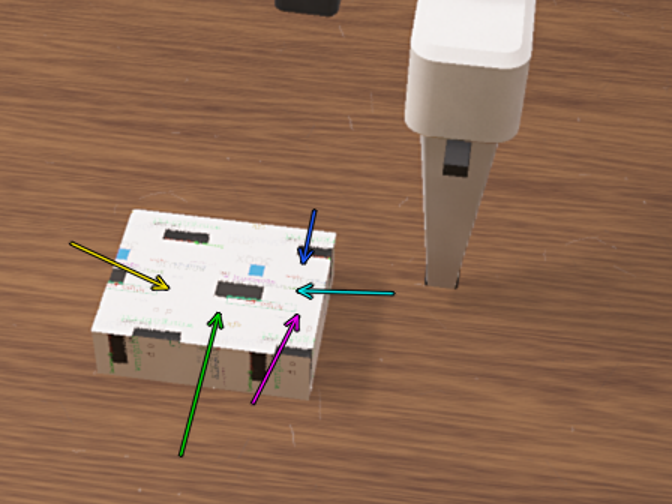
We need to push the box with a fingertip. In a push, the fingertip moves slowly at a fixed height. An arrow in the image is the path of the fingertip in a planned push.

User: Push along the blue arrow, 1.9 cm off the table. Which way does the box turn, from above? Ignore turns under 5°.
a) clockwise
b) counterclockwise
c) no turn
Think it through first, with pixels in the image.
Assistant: The push goes from [314, 210] to [303, 262].
In the image, it goes mostly down.
The center of mass is at [218, 302]. Projected to the push's height, it's at [218, 291].
The push's line passes right of the center of mass.
Pushing down, right of the center of mass, turns it clockwise.
Answer: a
